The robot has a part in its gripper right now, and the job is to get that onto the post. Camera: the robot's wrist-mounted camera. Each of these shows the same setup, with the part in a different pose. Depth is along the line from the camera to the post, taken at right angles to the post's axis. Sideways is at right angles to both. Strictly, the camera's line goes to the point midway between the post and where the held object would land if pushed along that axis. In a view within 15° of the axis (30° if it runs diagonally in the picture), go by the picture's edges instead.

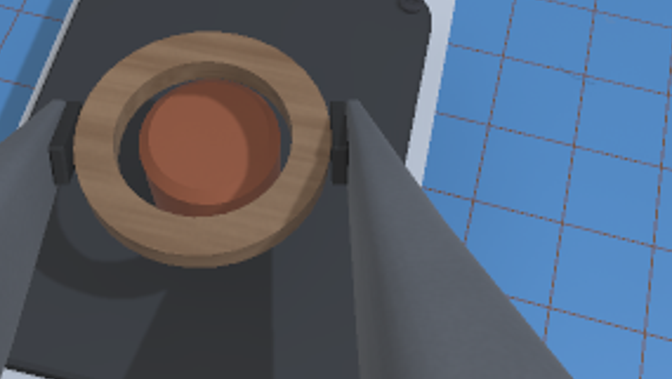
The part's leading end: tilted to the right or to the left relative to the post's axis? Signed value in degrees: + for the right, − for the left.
-0.6
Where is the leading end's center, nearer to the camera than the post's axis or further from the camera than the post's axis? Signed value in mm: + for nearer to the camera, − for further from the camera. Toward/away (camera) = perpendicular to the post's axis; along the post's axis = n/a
8.0
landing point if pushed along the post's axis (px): [210, 175]

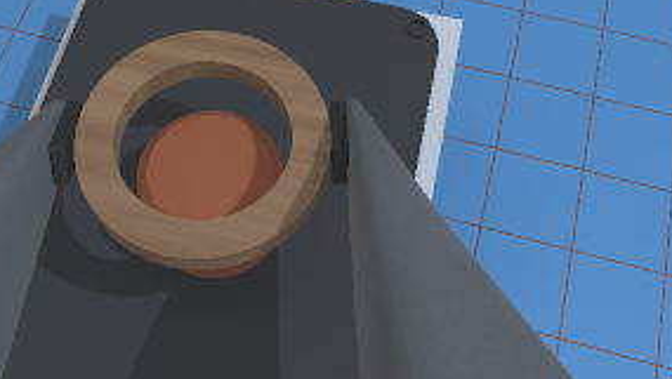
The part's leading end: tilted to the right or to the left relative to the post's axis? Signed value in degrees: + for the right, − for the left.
0.0
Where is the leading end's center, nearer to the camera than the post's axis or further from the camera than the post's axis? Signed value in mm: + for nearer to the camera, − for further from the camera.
0.0
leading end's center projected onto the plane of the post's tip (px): [209, 169]

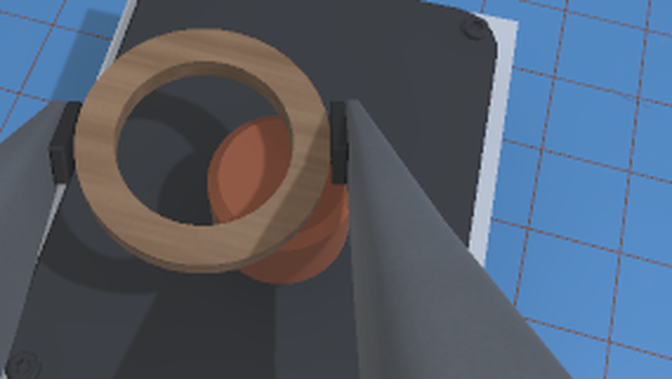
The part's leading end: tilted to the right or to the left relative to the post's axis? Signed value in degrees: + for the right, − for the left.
-3.6
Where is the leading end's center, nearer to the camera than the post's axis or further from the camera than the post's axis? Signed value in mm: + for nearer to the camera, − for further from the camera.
-3.2
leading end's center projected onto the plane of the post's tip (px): [206, 163]

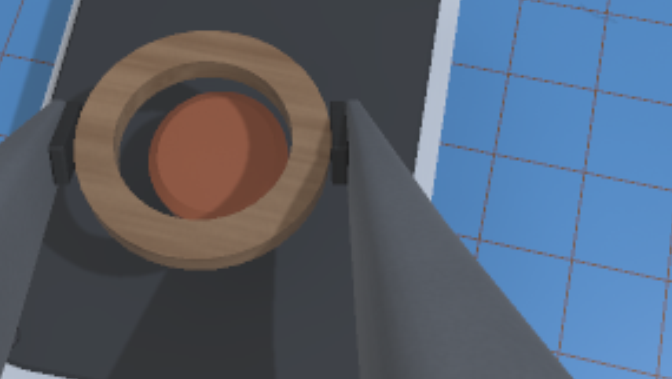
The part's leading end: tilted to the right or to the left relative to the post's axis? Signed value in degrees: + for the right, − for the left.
-8.0
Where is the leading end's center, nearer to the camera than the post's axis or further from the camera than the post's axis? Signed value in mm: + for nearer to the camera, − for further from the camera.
3.3
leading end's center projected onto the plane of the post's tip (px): [217, 172]

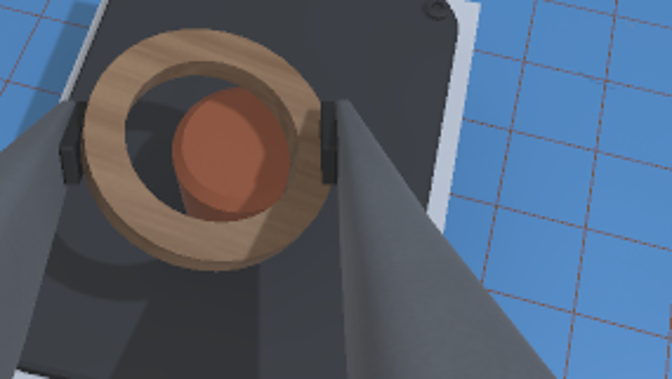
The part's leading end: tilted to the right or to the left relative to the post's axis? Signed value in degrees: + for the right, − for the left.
-17.5
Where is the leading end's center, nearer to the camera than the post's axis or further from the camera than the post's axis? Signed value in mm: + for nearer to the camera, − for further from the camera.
6.0
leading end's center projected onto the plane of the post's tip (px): [211, 177]

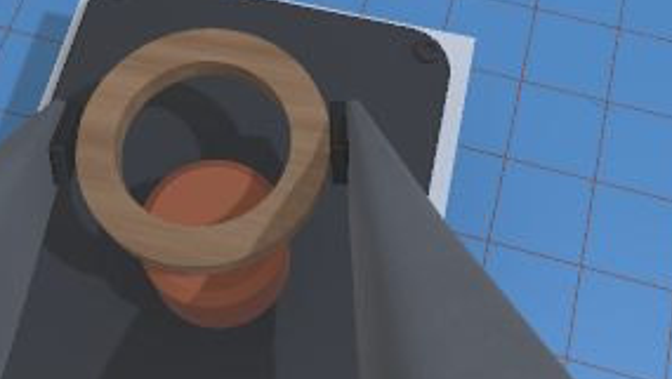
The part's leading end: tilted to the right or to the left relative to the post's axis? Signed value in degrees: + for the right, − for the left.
2.9
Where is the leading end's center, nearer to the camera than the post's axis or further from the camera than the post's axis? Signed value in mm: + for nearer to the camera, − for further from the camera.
-11.4
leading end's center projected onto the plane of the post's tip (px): [209, 162]

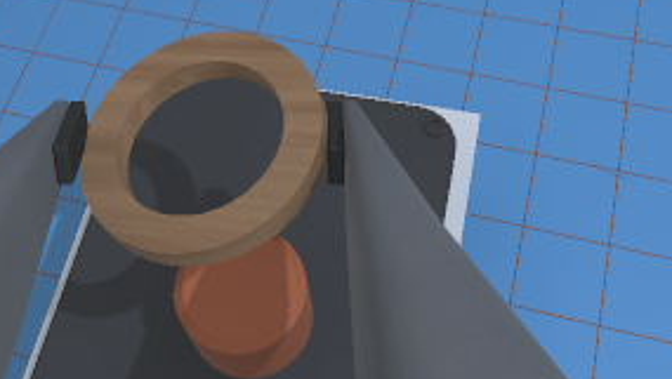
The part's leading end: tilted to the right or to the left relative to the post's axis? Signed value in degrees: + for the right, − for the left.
8.8
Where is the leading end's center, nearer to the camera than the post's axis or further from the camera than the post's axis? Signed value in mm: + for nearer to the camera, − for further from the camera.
-11.0
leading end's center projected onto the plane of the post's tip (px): [235, 227]

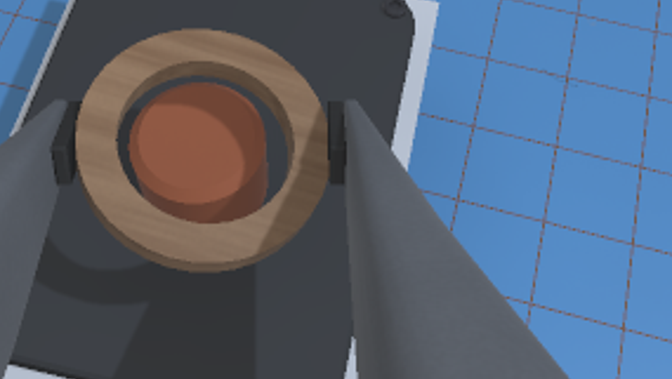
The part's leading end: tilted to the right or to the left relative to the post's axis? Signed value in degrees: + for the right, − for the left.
-11.0
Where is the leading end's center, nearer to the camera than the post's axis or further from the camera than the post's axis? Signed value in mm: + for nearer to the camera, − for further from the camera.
10.9
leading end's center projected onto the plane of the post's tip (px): [210, 187]
